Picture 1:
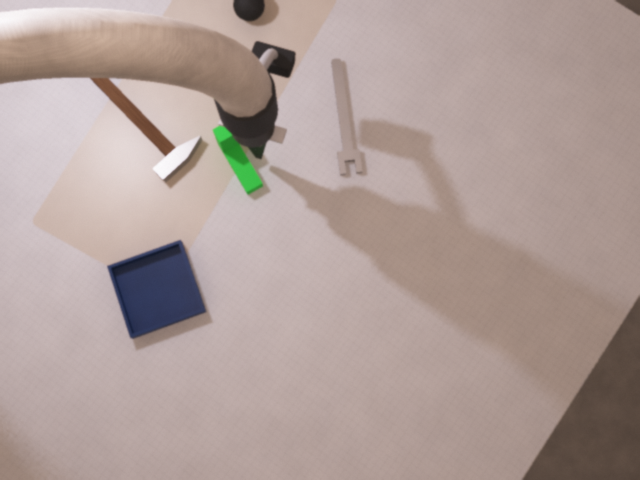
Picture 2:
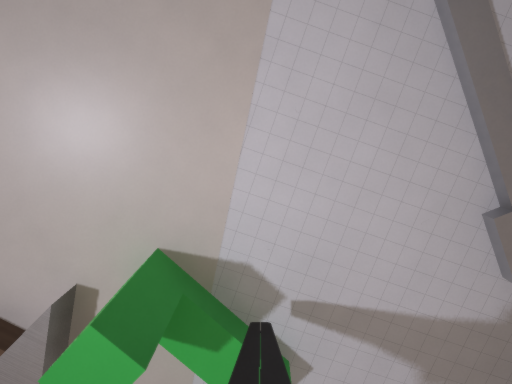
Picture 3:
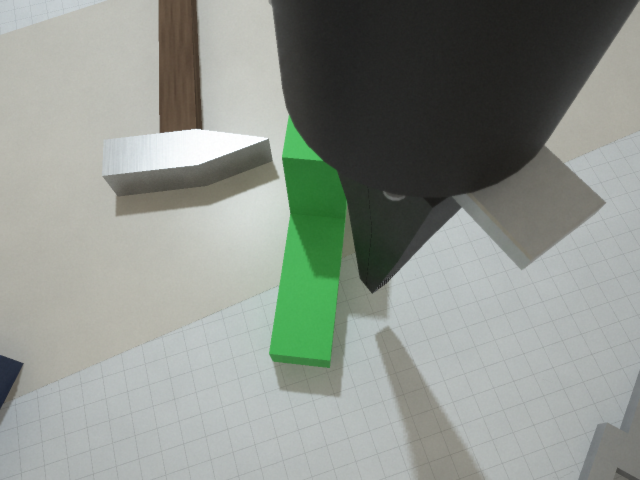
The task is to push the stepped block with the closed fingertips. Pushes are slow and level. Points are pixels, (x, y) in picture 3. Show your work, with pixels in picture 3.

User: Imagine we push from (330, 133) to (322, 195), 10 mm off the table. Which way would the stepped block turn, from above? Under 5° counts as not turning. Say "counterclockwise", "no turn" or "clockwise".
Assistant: Center of mass: (315, 229)
The line of the push goes through the center of mass.
That leaves almost no lever to turn it.
Answer: no turn
